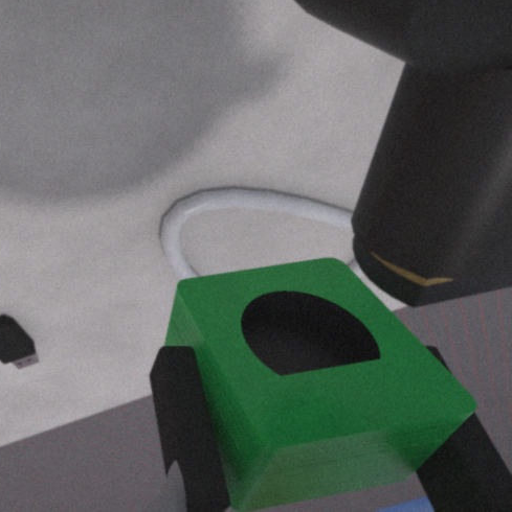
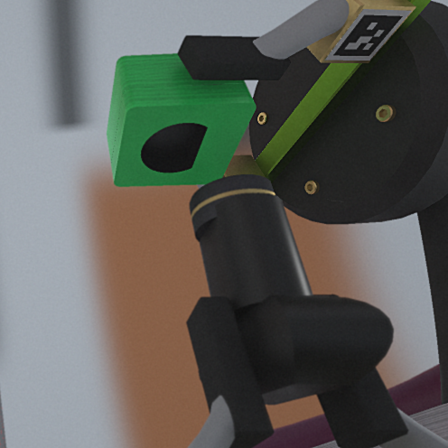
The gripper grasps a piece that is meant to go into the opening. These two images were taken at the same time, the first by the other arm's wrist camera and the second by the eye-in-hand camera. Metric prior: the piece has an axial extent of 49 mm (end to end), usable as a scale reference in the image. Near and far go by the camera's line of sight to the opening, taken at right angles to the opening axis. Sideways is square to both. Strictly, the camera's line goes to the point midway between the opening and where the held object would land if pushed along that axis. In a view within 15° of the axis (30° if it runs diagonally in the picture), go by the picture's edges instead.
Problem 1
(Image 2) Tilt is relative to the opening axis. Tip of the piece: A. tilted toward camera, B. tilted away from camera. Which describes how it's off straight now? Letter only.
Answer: A
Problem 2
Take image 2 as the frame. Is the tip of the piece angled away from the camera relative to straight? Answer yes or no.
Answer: no
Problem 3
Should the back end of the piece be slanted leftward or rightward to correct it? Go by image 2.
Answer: It should be slanted rightward.
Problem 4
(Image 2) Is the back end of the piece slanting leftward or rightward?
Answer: It slants leftward.
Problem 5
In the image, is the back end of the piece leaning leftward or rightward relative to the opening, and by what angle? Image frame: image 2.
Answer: Leftward, 3°
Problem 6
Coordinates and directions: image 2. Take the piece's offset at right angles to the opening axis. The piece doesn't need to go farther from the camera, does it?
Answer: Yes, it does.
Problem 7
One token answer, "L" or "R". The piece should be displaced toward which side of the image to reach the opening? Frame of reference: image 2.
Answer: L
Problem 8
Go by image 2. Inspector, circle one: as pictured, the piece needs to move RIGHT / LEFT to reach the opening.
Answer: Left
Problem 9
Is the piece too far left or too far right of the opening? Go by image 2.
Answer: right
